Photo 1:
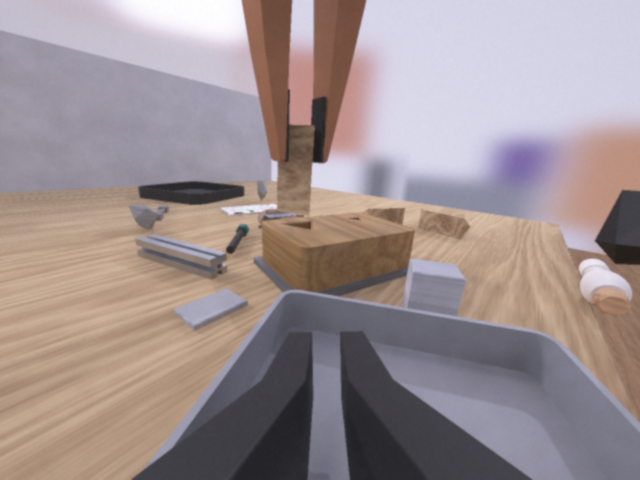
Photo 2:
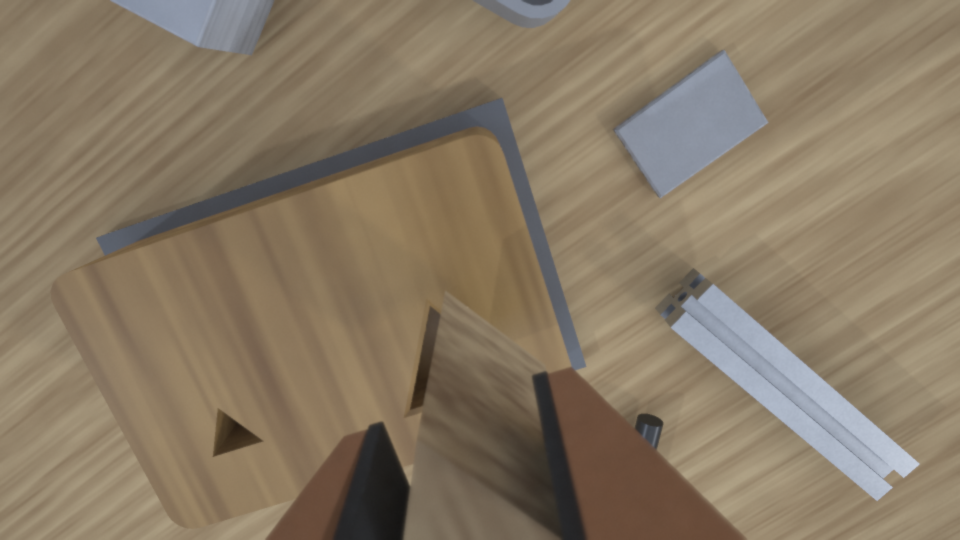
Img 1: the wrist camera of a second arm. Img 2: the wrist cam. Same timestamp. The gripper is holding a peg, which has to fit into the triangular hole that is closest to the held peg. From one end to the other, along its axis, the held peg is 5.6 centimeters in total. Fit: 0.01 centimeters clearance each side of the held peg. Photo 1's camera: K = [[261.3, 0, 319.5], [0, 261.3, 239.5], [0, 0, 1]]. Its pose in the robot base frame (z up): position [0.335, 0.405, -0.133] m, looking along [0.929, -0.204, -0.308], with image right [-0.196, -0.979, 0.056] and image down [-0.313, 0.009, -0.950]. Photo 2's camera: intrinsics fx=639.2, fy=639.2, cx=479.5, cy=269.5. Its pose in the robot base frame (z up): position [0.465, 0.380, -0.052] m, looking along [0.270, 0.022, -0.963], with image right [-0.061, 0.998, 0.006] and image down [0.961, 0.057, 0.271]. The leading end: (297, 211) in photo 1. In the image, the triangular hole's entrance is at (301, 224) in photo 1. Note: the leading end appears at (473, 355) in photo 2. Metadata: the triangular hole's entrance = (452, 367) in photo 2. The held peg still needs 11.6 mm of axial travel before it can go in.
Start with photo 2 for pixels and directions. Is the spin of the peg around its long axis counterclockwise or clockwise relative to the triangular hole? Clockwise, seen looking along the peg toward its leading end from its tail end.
Counterclockwise

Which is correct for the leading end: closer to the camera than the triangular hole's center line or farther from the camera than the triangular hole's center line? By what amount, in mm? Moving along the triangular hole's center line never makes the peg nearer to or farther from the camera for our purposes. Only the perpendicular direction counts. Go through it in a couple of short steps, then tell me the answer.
Photo 2: leading end at (473, 355), triangular hole at (452, 367)
Photo 1: leading end at (297, 211), triangular hole at (301, 224)
Let g be the gap along the axis, d the offset away from photo 2's camera, and s the offset to the right in photo 2
s ≈ 4.3 mm
In photo 2 it looks -2.7 mm out along the axis: 0.41 g + 0.91 d - 0.03 s = -2.7
In photo 1 it looks 9.0 mm out along the axis: 0.97 g + 0.25 d - 0.04 s = 9.0
Solving: g = 11.5 mm, d = -8.0 mm
Answer: Closer, 8.0 mm
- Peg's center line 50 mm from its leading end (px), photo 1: (300, 135)
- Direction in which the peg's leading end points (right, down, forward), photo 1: [-0.07, 0.95, 0.31]
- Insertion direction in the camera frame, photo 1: [-0.06, 0.95, 0.31]
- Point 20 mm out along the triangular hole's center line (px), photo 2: (448, 410)
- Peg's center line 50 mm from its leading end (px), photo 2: (467, 511)
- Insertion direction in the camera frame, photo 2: [-0.01, -0.27, 0.96]
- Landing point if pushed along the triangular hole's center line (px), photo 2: (473, 334)
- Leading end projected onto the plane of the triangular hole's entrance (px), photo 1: (297, 227)
